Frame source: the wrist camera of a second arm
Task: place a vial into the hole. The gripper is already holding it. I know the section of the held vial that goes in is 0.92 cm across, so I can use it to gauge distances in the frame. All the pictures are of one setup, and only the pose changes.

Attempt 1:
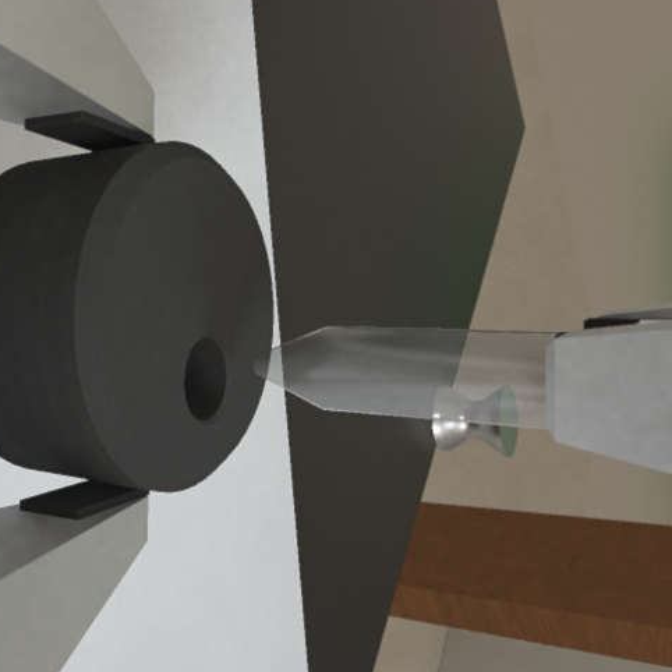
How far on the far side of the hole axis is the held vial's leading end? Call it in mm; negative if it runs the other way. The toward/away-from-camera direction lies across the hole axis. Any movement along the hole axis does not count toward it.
0
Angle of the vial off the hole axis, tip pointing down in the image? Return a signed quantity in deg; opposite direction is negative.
0
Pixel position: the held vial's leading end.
x=258, y=364
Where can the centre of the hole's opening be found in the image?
x=208, y=379

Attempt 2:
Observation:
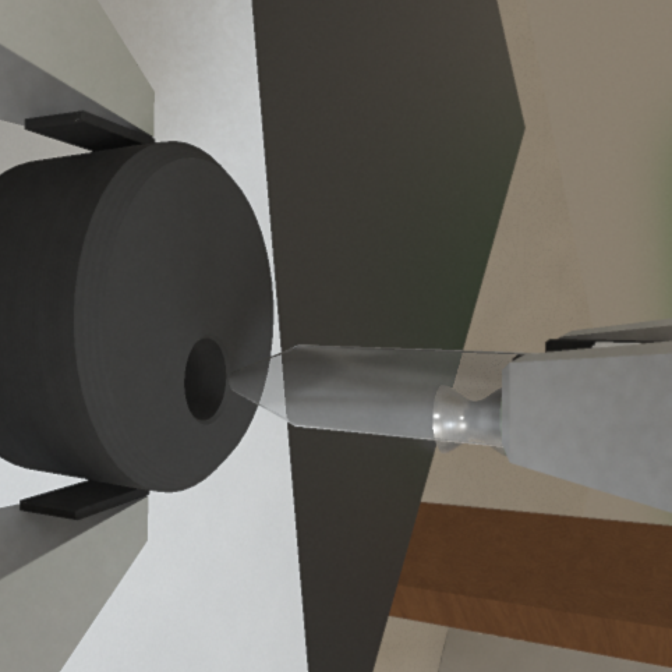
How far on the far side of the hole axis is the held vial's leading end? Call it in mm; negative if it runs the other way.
0
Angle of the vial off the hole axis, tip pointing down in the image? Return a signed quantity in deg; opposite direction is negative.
0
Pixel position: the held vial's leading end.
x=234, y=381
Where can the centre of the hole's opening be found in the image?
x=208, y=379

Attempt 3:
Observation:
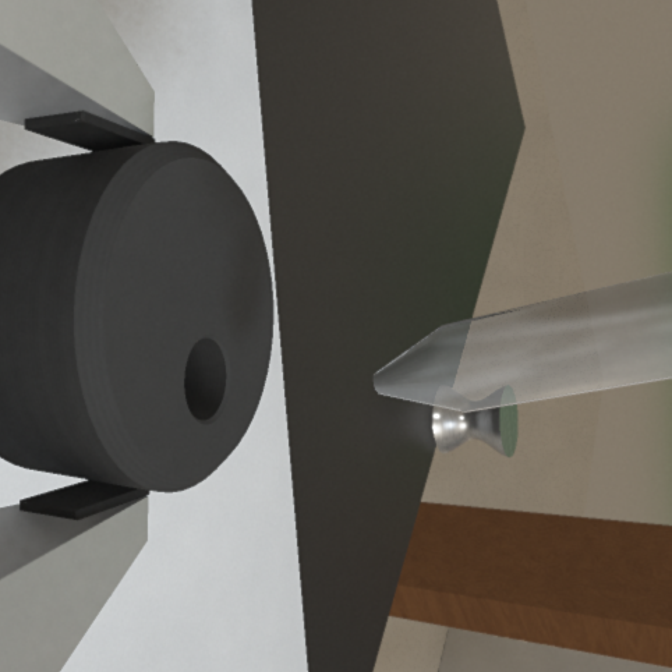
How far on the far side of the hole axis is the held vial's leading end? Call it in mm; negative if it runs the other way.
3
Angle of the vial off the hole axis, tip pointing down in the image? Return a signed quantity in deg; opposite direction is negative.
15
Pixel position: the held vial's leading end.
x=377, y=383
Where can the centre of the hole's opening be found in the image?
x=208, y=379

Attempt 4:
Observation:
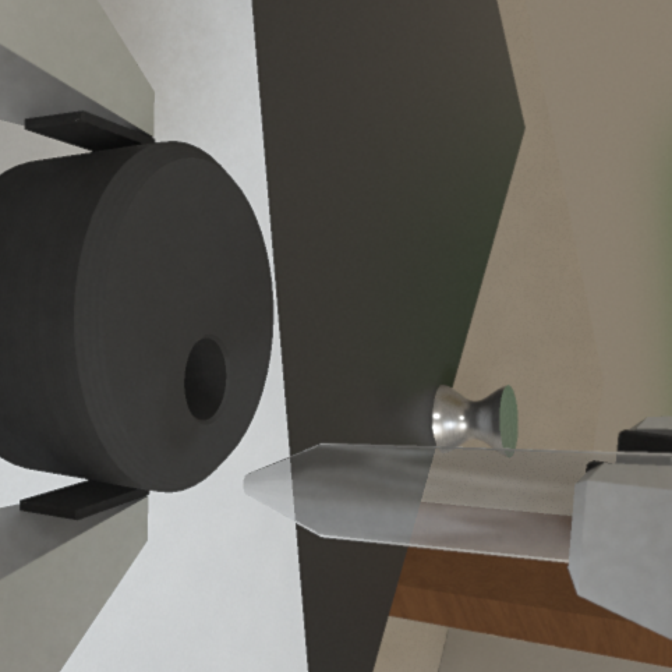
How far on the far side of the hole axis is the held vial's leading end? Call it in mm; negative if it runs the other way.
-8
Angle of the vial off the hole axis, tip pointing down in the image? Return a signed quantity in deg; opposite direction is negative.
5
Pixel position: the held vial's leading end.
x=248, y=484
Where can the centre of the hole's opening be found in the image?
x=208, y=379

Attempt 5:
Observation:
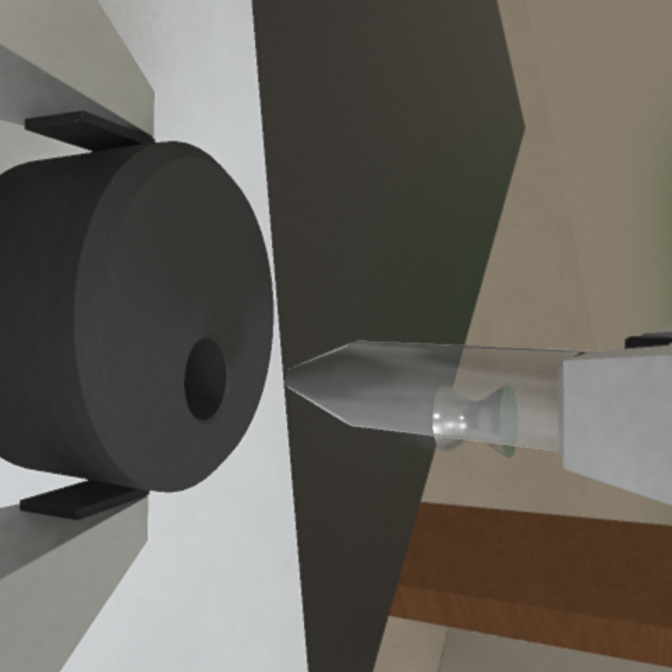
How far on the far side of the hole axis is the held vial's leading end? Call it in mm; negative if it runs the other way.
1
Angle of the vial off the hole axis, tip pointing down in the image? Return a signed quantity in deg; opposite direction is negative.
-1
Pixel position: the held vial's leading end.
x=290, y=378
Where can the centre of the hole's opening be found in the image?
x=208, y=379

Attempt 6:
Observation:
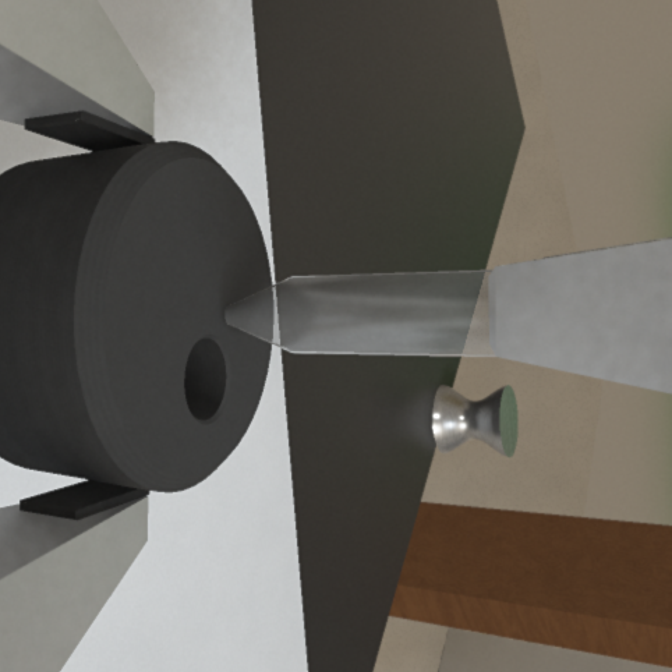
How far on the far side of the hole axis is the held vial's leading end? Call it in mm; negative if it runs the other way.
4
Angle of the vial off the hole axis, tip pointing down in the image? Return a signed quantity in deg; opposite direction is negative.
1
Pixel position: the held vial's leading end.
x=228, y=315
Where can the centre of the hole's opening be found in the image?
x=208, y=379
